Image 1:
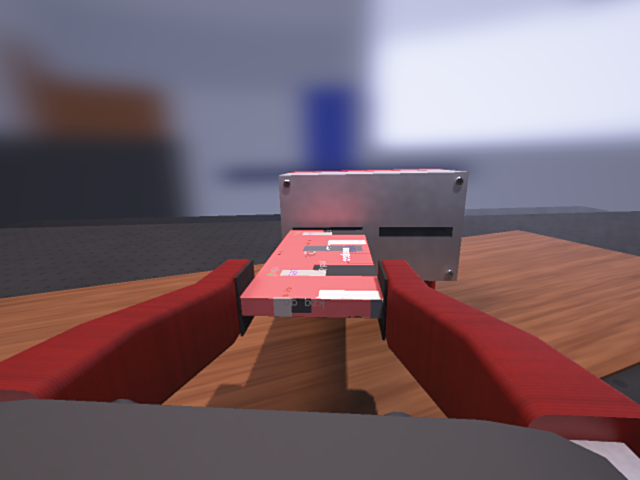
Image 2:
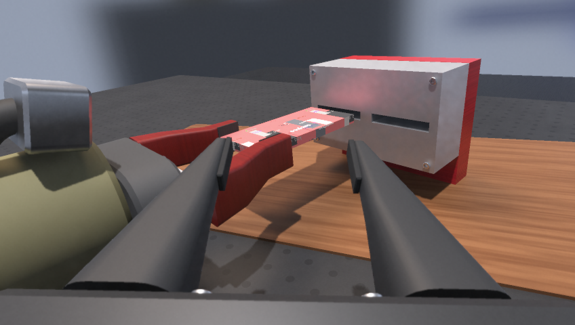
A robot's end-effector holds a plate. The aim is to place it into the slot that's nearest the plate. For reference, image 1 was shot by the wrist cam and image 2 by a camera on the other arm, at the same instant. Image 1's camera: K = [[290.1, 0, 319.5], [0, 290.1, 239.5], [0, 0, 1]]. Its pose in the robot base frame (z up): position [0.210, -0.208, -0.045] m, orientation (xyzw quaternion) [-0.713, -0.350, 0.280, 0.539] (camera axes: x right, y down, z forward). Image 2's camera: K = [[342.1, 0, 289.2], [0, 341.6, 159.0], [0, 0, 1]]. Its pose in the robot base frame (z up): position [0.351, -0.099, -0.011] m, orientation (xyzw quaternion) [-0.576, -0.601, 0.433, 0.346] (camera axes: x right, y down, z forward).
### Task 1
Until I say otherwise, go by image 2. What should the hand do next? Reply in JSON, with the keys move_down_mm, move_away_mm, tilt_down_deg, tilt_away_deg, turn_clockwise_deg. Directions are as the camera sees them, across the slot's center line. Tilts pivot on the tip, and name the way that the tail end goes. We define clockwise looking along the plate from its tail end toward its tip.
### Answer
{"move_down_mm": 0.1, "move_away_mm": 0.1, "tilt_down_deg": 0, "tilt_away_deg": 0, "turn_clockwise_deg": 0}
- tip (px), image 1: (326, 235)
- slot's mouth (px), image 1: (327, 232)
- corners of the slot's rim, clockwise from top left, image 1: (292, 227), (362, 227), (362, 237), (292, 237)
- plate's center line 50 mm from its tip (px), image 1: (321, 261)
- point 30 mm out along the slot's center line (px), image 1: (324, 244)
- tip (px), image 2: (331, 114)
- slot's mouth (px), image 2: (337, 112)
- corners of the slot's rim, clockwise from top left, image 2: (317, 104), (360, 111), (360, 120), (317, 112)
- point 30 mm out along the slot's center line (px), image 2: (314, 120)
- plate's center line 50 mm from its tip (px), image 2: (288, 130)
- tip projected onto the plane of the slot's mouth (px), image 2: (337, 112)
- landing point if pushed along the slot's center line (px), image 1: (327, 232)
